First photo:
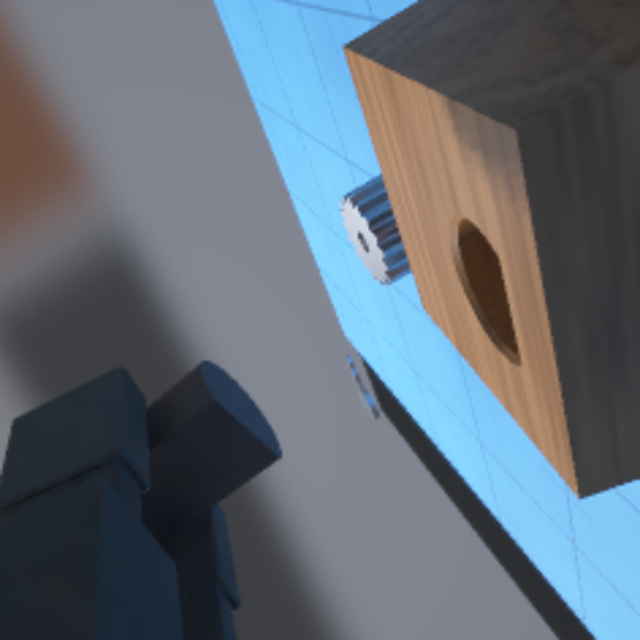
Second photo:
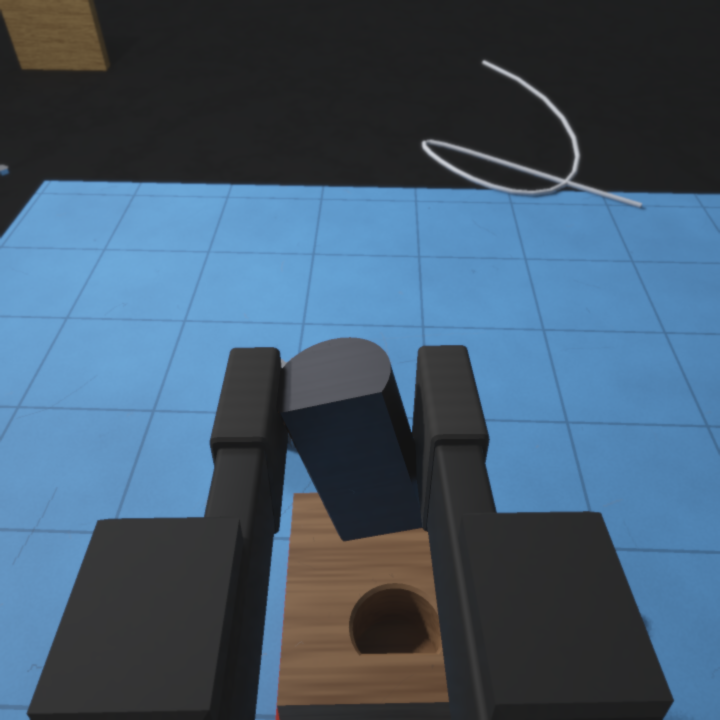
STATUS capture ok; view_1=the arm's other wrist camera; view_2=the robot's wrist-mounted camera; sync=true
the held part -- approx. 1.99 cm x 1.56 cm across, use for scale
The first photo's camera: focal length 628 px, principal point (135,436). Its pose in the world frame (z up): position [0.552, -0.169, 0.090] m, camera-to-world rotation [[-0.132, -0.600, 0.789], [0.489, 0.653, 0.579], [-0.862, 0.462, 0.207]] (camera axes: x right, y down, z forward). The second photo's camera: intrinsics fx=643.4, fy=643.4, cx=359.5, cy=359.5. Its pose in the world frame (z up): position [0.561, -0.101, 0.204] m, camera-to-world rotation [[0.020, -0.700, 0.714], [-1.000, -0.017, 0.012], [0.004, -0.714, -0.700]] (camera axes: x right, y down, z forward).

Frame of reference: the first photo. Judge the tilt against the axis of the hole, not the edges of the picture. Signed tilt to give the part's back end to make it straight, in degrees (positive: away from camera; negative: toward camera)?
-7°

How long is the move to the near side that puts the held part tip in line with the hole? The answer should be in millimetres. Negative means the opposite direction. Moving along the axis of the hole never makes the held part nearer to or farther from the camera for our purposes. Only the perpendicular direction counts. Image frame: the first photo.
5

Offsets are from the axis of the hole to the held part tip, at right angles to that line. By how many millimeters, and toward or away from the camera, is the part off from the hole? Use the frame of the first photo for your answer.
5 mm away from the camera.

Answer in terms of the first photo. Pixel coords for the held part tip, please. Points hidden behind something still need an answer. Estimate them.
(242,409)

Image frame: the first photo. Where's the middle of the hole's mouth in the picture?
(486,291)

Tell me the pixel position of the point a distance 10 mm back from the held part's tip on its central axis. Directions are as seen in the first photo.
(195,445)

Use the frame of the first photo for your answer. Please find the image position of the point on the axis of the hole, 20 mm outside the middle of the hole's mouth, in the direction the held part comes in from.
(343,356)

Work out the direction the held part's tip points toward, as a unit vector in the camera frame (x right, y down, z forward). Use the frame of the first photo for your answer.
[0.71, -0.58, -0.39]

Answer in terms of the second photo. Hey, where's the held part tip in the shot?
(382,510)

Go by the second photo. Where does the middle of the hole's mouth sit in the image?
(397,626)

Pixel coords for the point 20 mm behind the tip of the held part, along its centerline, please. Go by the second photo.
(356,444)

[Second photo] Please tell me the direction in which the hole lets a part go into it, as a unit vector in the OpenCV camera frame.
[0.00, 0.79, 0.62]

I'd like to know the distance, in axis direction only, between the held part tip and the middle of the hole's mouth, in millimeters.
37 mm

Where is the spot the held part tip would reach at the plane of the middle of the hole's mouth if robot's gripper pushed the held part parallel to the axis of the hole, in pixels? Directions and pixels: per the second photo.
(379,611)

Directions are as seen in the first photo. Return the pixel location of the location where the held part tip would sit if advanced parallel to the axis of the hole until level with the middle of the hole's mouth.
(480,302)

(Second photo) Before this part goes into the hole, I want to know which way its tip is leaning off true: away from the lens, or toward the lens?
Away from the lens

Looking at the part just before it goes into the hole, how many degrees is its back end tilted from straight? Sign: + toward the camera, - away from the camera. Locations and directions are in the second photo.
+4°
